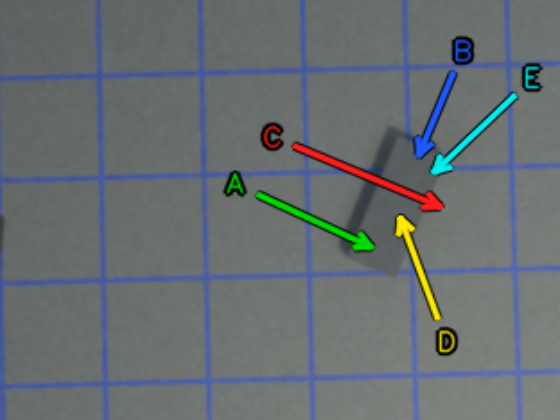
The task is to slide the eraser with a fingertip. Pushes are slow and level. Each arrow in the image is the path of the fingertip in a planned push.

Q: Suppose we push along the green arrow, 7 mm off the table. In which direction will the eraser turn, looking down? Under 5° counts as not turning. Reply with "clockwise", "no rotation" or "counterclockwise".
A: counterclockwise
